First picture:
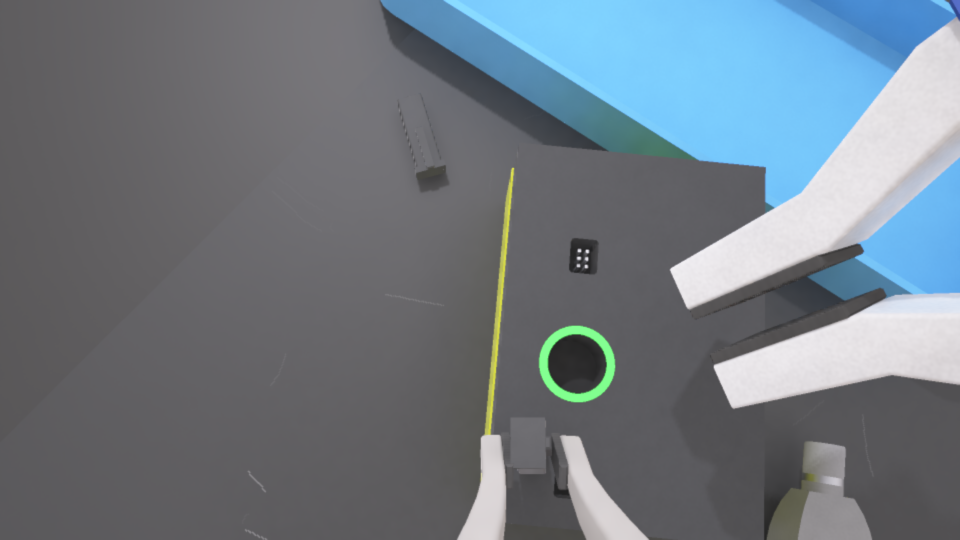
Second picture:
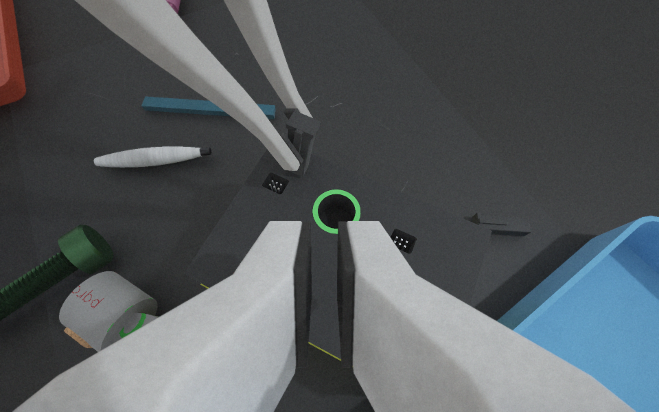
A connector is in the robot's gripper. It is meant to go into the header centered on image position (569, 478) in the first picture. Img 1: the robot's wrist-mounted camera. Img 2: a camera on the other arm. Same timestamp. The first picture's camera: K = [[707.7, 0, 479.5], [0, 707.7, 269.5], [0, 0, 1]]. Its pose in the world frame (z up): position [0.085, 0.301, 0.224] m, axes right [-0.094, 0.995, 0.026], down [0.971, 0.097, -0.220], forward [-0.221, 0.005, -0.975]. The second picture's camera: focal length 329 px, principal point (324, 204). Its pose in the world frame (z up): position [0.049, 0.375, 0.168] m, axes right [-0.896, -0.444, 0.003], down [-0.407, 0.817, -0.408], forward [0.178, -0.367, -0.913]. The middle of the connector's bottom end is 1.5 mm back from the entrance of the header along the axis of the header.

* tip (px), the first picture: (532, 455)
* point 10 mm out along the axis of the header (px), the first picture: (576, 481)
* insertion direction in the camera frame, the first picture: [-0.03, 0.22, 0.98]
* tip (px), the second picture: (296, 167)
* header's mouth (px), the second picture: (275, 183)
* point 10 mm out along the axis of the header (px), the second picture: (272, 170)
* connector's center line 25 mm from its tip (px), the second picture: (303, 126)
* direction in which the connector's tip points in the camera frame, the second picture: [-0.17, 0.47, 0.87]
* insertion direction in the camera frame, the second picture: [0.00, 0.41, 0.91]
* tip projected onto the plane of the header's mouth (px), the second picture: (296, 169)
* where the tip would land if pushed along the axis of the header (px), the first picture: (531, 455)
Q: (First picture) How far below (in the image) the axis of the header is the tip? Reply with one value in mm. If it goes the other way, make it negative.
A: -5.4
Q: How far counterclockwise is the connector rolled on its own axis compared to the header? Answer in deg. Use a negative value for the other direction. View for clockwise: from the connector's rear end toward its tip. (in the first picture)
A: 5
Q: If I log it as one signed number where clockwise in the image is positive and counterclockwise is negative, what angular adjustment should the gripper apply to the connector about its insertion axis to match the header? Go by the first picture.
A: 5°
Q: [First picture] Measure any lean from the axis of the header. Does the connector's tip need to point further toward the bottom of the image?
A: No
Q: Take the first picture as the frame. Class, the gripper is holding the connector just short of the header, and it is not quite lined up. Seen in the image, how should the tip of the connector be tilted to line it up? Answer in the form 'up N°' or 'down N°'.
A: up 7°
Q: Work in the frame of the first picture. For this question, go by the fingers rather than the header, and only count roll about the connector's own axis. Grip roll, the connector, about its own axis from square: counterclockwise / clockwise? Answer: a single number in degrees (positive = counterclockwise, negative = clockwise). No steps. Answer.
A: 0
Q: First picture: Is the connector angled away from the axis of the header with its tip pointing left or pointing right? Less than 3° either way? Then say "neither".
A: right
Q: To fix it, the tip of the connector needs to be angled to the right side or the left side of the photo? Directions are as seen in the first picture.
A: It needs to be angled to the left side.
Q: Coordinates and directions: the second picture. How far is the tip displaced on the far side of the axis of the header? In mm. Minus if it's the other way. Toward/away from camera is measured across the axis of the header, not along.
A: 4.5
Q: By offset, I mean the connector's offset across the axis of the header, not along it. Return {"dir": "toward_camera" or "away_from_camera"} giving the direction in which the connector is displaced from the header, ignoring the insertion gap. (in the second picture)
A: {"dir": "away_from_camera"}
